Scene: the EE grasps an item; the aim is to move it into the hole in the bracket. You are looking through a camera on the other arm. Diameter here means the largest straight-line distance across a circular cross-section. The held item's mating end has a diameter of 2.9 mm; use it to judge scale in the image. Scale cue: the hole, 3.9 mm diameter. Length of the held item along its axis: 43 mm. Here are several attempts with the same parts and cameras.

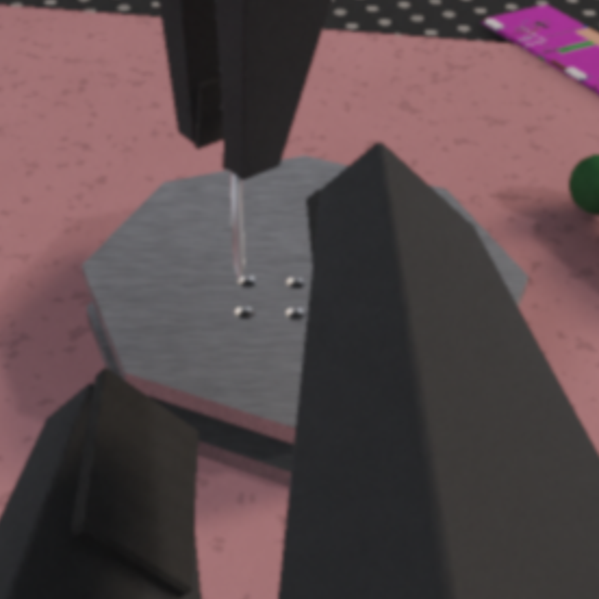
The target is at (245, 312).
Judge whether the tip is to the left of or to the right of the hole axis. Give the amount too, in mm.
left, 1.4 mm

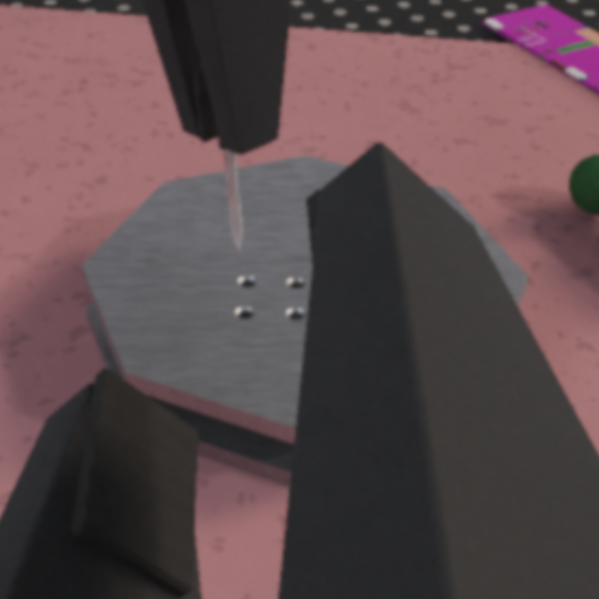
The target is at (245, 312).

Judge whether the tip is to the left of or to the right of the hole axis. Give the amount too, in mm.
left, 1.5 mm

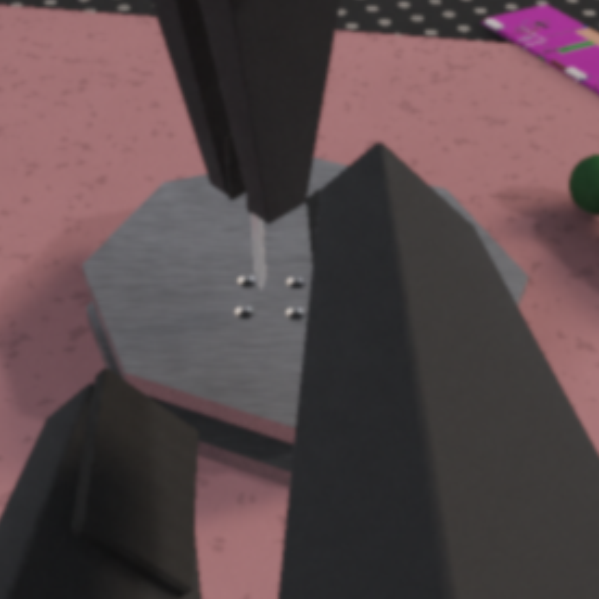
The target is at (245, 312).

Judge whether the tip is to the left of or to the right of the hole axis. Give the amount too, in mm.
right, 4.1 mm

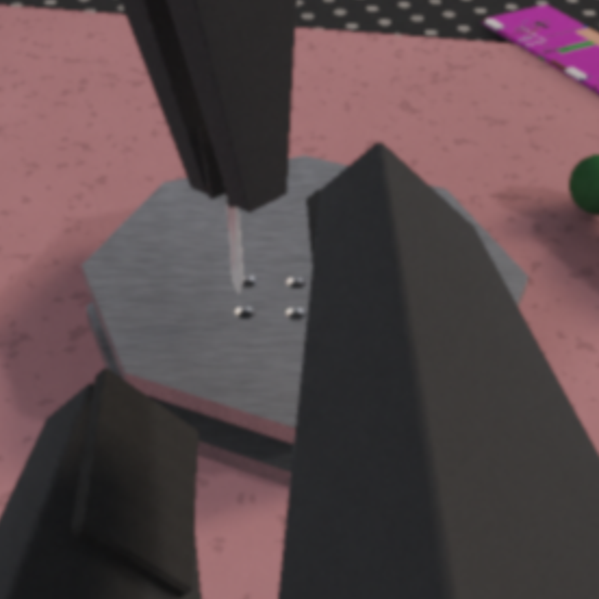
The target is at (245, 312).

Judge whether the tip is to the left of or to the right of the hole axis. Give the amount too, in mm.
left, 1.6 mm

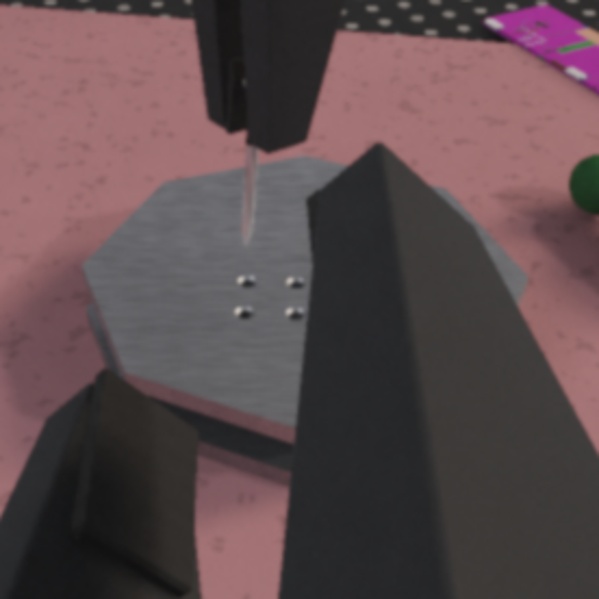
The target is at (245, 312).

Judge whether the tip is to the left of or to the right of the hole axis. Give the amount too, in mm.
right, 0.2 mm
